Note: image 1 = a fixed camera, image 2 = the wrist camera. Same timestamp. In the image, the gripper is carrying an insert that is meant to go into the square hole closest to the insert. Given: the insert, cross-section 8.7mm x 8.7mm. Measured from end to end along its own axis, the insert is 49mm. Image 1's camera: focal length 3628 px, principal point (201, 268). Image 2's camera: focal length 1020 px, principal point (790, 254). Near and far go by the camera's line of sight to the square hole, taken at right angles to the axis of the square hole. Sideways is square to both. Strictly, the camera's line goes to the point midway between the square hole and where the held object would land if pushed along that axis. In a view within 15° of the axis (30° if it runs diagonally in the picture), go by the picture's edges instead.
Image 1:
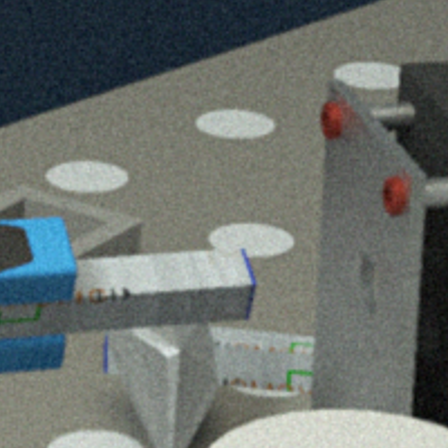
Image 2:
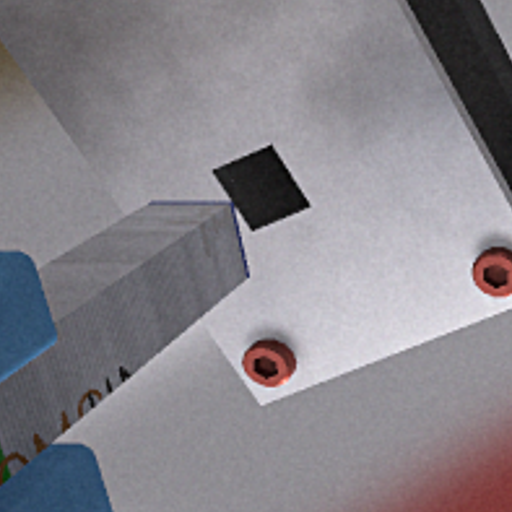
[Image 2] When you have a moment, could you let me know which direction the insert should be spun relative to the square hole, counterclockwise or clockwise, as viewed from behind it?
Counterclockwise
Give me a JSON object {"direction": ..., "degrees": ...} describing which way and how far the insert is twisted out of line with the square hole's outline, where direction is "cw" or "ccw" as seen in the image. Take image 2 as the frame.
{"direction": "cw", "degrees": 22}
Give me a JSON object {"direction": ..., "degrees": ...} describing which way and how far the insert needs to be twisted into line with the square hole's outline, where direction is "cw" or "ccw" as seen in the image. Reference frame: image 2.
{"direction": "ccw", "degrees": 22}
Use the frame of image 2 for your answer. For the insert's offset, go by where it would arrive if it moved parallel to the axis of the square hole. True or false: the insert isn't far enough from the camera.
True
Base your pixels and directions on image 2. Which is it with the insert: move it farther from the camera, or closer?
Move it farther from the camera, 3.8 mm.
